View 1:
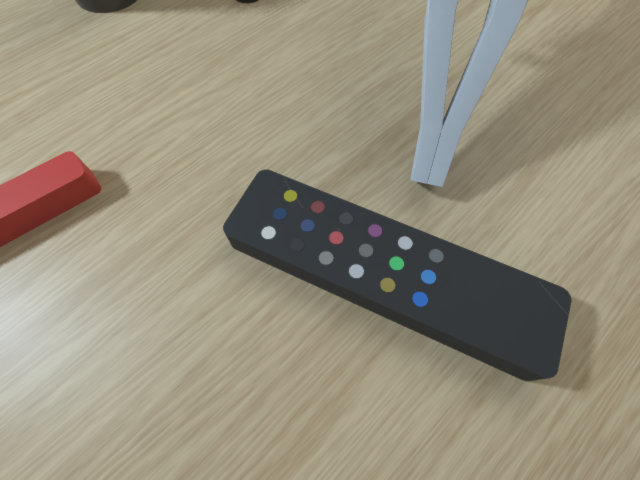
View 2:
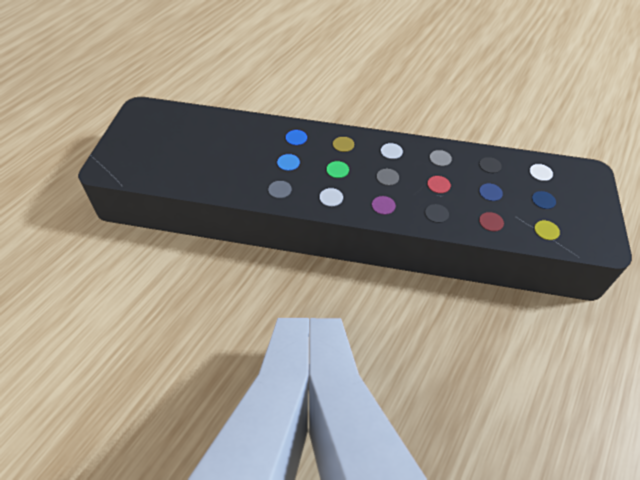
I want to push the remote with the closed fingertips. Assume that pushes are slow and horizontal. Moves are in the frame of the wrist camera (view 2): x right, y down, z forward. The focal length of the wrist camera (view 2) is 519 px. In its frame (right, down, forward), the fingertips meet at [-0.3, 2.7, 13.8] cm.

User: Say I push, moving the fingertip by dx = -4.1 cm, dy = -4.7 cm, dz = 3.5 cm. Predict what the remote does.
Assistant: It slides, and turns clockwise by about 15° (seen from above).
